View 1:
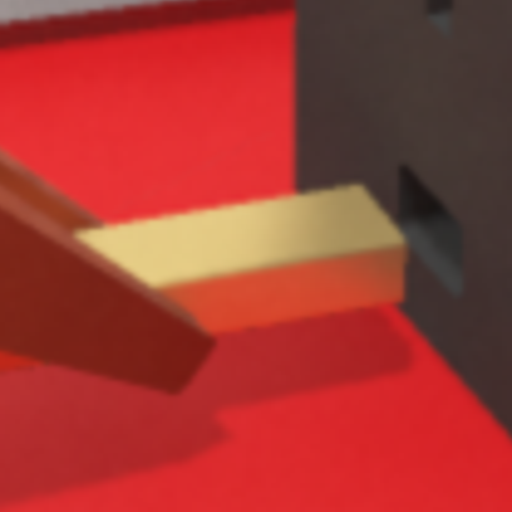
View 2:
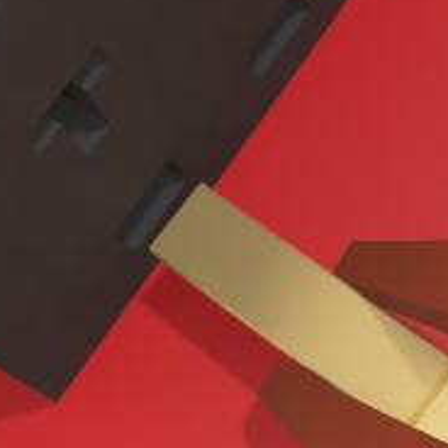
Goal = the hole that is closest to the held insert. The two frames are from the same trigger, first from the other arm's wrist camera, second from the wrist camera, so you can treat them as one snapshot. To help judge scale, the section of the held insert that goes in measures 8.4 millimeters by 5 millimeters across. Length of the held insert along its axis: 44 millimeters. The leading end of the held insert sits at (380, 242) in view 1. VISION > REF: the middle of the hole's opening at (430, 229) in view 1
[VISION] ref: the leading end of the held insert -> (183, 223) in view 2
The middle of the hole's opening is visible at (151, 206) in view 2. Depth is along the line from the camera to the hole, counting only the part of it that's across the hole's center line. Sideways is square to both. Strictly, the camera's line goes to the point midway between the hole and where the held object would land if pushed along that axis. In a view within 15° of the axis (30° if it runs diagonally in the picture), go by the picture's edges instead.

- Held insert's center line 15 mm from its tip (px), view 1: (171, 278)
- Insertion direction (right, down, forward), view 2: [-0.82, -0.39, 0.42]
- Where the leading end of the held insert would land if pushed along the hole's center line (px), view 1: (431, 229)
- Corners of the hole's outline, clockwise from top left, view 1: (399, 157), (464, 227), (461, 303), (396, 231)
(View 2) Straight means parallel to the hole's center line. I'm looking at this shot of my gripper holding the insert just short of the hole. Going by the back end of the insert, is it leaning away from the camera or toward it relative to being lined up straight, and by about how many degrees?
Toward the camera, 2.8°
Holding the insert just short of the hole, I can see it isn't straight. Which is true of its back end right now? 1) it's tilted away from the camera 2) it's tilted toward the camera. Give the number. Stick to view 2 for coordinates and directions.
2
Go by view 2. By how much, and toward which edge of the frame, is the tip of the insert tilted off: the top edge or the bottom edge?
4.0° toward the top edge
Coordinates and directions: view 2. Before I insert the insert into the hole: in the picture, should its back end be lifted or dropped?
Lifted
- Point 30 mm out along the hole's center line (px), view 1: (21, 335)
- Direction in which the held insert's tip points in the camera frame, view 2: [-0.77, -0.43, 0.48]
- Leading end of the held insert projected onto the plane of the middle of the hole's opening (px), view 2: (152, 204)
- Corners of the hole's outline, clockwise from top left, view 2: (171, 155), (187, 179), (132, 255), (113, 234)
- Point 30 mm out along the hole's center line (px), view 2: (410, 364)
